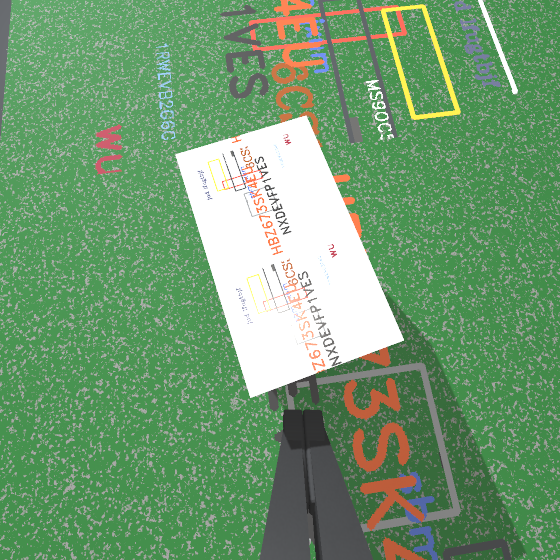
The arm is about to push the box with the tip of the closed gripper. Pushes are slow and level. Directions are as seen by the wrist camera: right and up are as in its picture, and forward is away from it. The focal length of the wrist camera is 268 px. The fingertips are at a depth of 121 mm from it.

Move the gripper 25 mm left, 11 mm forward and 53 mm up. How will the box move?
It slides, and turns clockwise by about 25° (seen from above).
